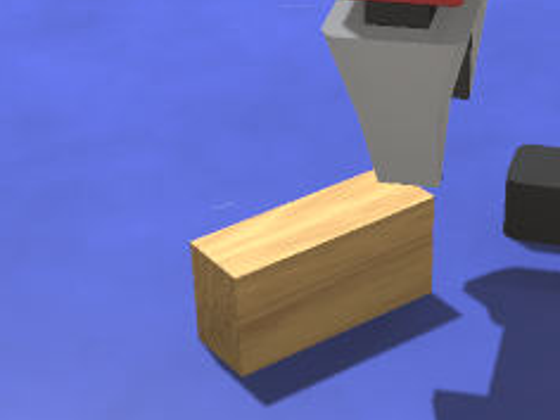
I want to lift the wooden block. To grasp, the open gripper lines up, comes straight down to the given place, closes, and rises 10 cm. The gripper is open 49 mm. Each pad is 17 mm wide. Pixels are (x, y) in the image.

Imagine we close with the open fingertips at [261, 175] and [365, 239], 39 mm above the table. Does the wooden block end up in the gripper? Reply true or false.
false
